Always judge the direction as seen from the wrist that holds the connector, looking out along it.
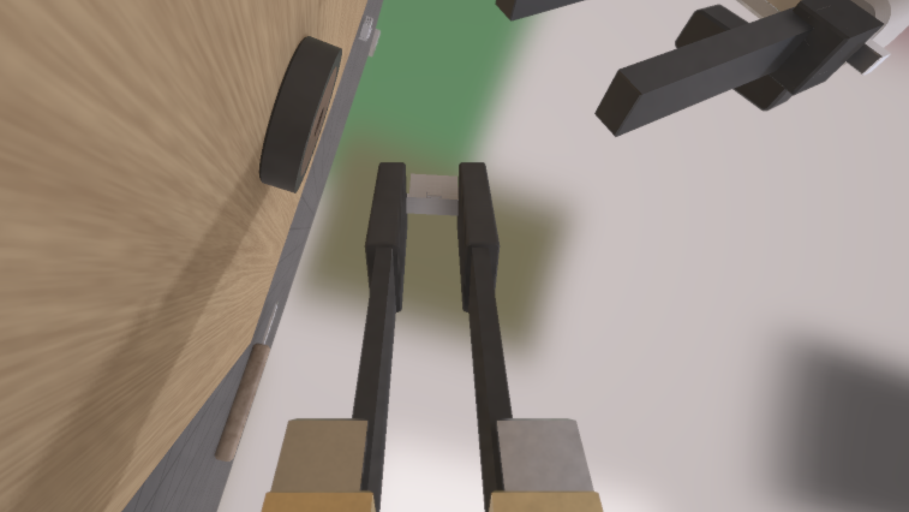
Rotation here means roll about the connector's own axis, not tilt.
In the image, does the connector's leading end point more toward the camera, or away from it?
Away
